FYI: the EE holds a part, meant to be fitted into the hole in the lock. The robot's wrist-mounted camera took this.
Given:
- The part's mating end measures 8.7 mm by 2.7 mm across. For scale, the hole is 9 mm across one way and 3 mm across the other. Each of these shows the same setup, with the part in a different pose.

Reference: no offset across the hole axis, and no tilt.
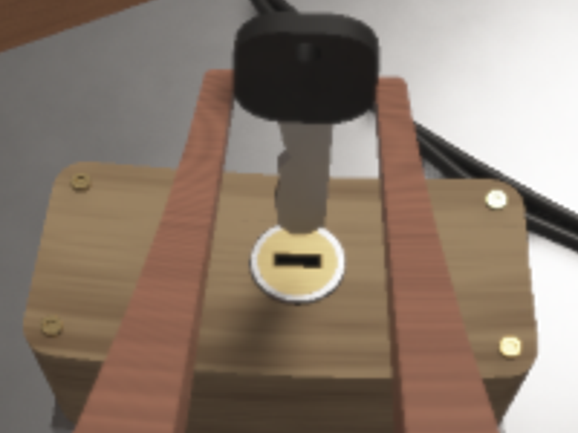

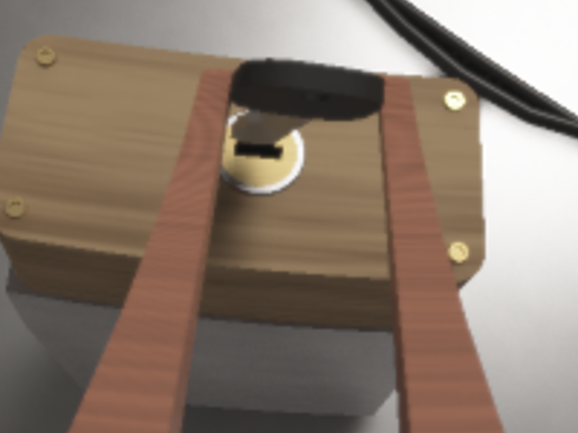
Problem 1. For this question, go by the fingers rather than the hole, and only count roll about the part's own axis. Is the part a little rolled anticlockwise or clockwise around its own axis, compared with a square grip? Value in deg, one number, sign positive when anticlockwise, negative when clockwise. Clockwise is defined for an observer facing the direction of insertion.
-3
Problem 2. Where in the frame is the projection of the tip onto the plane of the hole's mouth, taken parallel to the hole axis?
(246, 148)

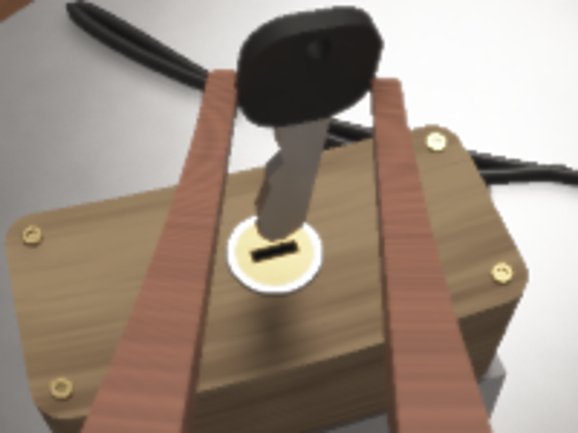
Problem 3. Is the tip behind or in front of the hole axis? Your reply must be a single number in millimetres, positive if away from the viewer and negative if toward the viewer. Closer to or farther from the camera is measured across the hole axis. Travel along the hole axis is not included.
-2.5
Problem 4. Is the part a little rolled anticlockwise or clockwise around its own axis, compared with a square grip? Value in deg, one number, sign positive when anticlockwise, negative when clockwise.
21
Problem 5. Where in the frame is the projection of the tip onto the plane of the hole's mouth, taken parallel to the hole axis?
(275, 263)

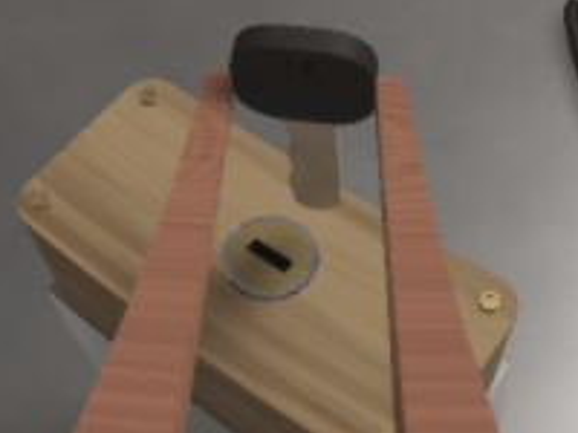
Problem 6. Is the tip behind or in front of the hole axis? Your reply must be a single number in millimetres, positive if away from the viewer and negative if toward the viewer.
4.5
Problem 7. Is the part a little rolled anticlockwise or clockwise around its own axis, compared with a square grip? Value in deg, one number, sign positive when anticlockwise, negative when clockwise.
-7
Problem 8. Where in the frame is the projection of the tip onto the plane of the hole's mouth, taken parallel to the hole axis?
(319, 229)

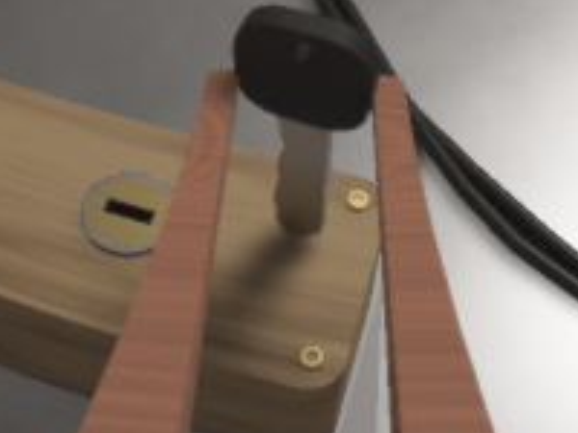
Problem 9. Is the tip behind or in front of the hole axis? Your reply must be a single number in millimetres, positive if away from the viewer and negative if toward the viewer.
-6.2
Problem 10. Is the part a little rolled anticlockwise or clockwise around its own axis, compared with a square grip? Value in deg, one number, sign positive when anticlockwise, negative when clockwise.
-18
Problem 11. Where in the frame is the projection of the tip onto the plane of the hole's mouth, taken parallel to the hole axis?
(298, 228)

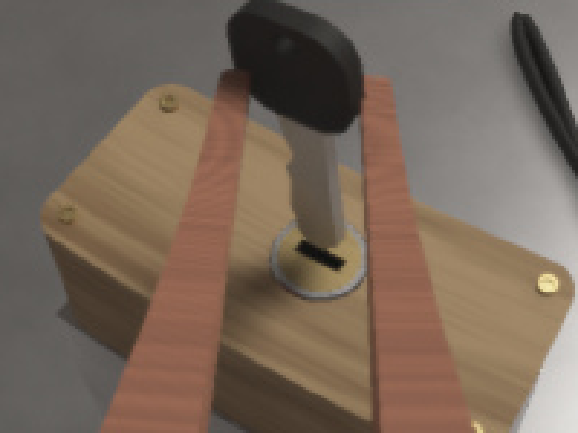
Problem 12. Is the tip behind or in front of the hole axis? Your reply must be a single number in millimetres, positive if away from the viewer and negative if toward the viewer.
0.0
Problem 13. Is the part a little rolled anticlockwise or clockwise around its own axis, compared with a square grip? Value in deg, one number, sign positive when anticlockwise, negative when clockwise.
-32
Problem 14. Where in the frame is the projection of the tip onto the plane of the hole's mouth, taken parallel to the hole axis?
(320, 255)

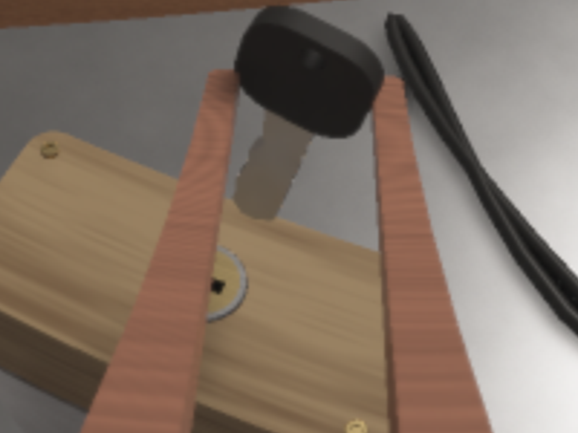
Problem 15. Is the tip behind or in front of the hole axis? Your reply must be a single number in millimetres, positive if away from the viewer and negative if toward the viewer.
2.2
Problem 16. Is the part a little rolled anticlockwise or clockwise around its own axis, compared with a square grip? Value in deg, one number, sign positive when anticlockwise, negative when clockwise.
-23
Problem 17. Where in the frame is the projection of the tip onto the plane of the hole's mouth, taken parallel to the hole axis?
(253, 267)

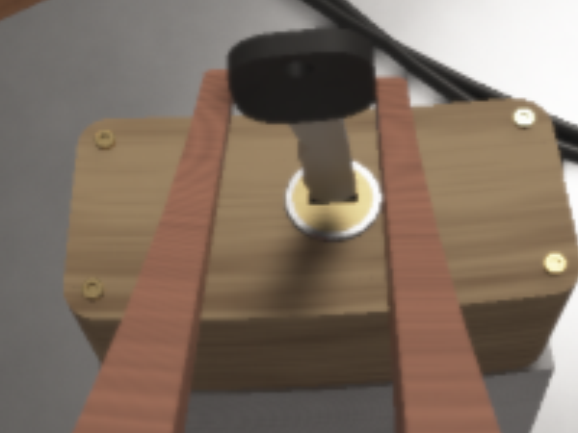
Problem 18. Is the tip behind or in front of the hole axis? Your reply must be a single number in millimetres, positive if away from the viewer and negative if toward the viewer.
-1.7
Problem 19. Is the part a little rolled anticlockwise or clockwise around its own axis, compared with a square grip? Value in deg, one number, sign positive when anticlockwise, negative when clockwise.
5
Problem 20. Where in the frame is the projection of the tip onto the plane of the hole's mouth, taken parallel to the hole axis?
(333, 205)
